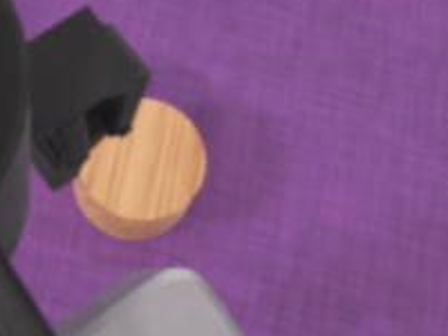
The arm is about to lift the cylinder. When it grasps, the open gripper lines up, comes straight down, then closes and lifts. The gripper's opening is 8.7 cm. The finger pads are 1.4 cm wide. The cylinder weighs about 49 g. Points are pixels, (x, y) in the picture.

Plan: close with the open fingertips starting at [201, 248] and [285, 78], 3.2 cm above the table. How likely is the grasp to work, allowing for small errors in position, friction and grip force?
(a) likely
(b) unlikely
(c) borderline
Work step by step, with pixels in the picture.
Way in: clear.
Between the pads: nothing. They close 0.5 cm to the side of it.
Answer: b
